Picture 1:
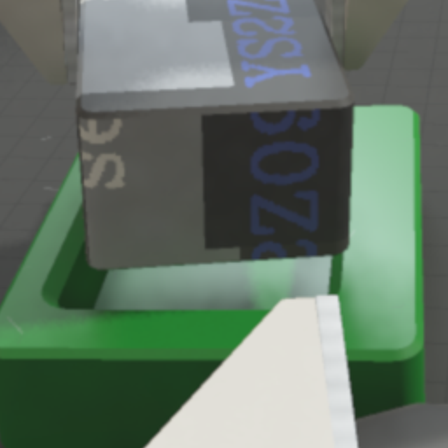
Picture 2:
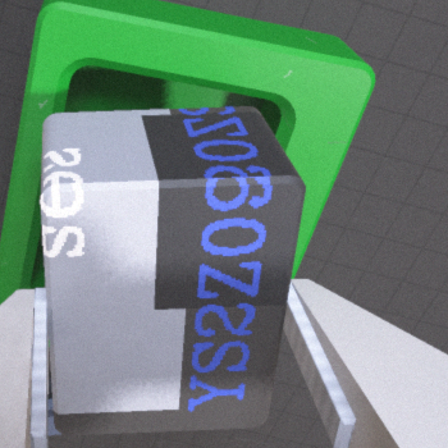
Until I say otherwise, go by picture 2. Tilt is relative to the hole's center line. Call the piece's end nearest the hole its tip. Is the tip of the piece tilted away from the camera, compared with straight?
No

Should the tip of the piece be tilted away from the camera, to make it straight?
Yes

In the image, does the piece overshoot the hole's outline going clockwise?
No.

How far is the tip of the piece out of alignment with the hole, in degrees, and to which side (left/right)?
4 degrees, left

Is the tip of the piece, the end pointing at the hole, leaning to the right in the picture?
No

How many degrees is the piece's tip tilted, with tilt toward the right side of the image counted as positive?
-4°
